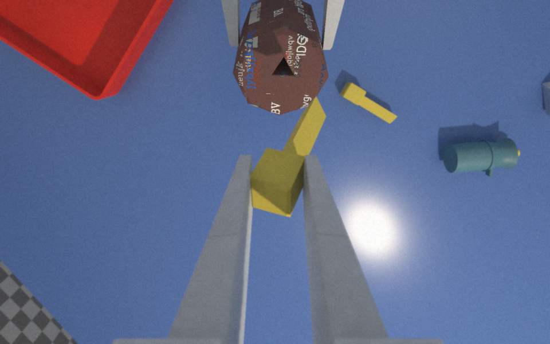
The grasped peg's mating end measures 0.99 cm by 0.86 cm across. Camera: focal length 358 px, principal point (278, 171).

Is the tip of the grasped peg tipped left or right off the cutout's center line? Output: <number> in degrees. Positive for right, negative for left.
20
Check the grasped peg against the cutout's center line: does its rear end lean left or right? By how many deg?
20° left
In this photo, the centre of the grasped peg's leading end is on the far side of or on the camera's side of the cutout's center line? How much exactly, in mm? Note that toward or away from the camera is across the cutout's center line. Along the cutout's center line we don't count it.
3.8 mm to the far side
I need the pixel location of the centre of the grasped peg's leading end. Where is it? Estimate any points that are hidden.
(315, 107)
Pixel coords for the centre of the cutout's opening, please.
(283, 69)
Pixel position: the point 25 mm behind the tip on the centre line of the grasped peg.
(297, 144)
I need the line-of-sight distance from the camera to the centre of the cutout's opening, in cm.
17.2 cm
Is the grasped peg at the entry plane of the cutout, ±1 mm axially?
No
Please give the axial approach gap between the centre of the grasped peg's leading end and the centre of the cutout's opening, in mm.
28.1
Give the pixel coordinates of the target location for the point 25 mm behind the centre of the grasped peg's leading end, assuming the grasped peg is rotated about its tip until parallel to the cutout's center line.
(320, 145)
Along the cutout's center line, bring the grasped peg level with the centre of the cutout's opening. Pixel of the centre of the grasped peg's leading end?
(310, 74)
